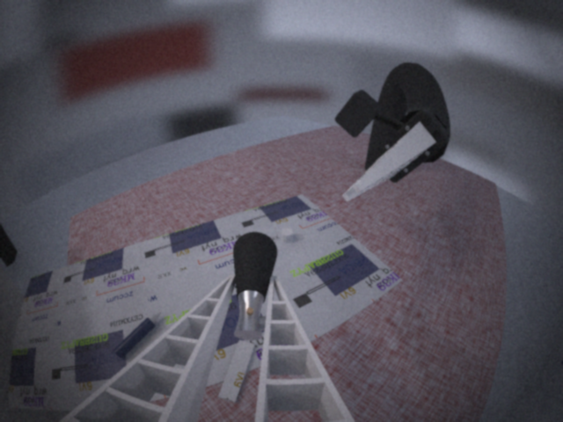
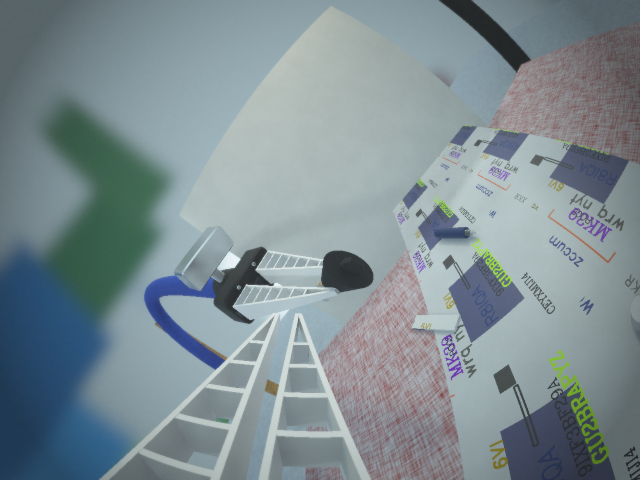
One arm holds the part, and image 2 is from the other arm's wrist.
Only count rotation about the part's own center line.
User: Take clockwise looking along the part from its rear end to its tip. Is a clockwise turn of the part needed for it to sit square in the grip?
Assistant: No

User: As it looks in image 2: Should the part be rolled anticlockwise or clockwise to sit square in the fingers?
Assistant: Clockwise

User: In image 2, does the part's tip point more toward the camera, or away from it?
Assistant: Toward

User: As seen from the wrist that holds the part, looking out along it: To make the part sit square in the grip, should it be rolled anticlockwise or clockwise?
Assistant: Anticlockwise

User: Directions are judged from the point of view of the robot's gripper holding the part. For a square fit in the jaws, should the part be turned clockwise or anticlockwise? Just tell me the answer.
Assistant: Anticlockwise

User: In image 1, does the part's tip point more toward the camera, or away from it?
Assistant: Away
